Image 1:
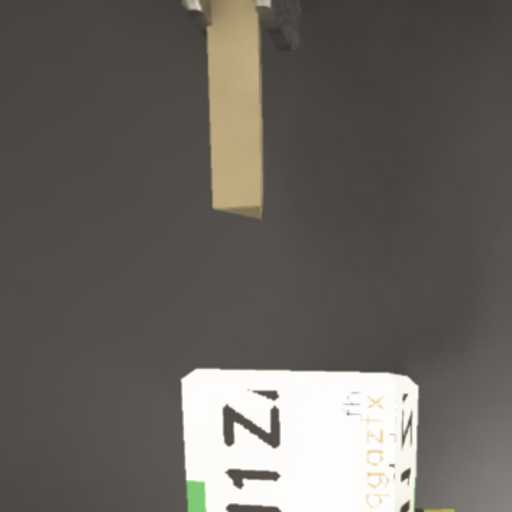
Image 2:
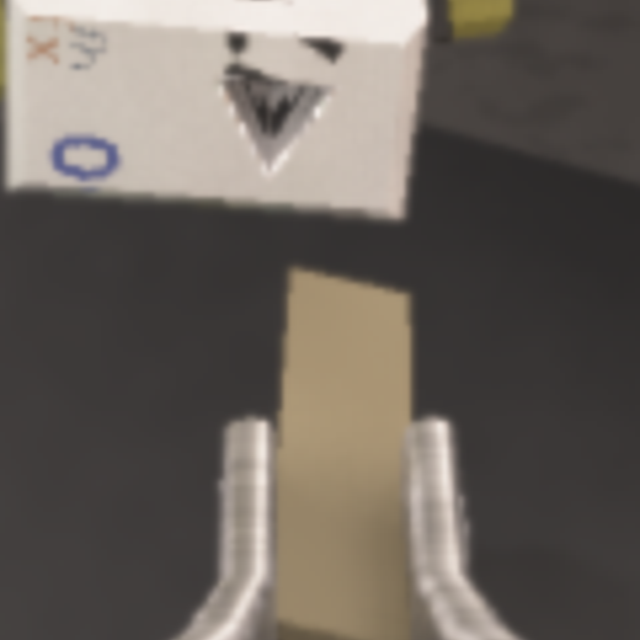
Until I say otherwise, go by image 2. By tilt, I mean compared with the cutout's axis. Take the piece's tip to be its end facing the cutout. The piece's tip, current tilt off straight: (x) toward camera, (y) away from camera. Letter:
y

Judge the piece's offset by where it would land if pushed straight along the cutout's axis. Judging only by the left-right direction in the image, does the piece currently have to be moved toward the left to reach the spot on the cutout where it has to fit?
Yes

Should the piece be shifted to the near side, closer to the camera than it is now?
Yes

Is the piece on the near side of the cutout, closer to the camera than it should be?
No

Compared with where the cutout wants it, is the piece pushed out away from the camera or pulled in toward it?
Pushed out

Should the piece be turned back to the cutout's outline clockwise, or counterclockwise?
counterclockwise

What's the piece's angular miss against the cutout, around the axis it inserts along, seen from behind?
9 degrees clockwise
